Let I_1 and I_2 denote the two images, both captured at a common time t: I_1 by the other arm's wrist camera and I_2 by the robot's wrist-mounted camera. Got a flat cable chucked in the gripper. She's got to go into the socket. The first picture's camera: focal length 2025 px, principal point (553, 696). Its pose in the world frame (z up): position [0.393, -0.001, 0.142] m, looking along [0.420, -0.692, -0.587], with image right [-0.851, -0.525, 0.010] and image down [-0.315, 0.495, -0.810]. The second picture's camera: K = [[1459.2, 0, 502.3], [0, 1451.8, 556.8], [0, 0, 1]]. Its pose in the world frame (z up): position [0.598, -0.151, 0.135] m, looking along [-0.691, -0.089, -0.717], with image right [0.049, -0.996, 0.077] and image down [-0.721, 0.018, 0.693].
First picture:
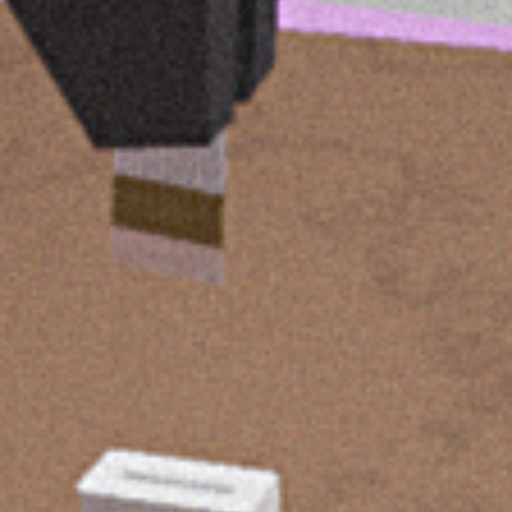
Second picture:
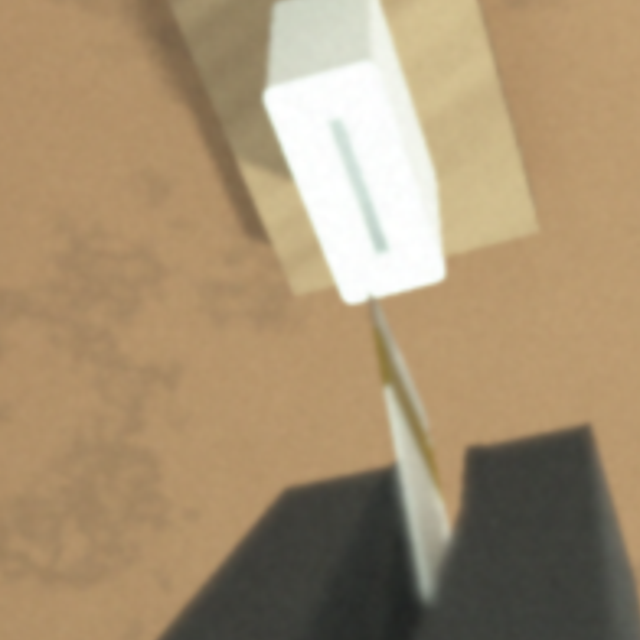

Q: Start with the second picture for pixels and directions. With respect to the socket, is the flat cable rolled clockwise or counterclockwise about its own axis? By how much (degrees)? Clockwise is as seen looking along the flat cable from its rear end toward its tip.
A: Counterclockwise, 1.0°

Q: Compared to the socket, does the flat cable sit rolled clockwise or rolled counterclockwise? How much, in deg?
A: Counterclockwise, 1.0°

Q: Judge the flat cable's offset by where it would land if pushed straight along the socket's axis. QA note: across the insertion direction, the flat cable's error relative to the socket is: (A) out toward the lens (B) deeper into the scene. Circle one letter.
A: A

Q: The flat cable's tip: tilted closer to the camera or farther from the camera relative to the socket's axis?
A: Closer

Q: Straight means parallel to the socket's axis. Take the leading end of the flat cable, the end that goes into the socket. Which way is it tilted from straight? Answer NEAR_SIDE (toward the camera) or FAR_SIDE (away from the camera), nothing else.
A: NEAR_SIDE

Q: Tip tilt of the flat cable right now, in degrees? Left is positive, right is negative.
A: +6.0°

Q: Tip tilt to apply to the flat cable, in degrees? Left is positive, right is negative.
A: -6.0°
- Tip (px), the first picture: (166, 272)
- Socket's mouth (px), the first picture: (178, 481)
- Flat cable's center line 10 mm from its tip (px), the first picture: (168, 182)
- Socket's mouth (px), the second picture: (358, 190)
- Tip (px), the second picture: (396, 354)
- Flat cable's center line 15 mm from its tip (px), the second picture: (426, 501)
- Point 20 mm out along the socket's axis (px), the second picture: (360, 326)
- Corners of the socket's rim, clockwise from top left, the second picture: (323, 122), (342, 116), (391, 253), (374, 258)
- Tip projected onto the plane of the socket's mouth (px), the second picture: (389, 183)
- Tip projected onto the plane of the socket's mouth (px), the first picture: (188, 470)

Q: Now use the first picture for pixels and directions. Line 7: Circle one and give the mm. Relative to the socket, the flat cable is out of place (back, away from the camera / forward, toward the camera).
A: Back, away from the camera, 2.3 mm

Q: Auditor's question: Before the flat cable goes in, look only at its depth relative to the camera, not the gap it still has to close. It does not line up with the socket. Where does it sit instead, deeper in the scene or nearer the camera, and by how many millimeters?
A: Deeper in the scene, 2.3 mm
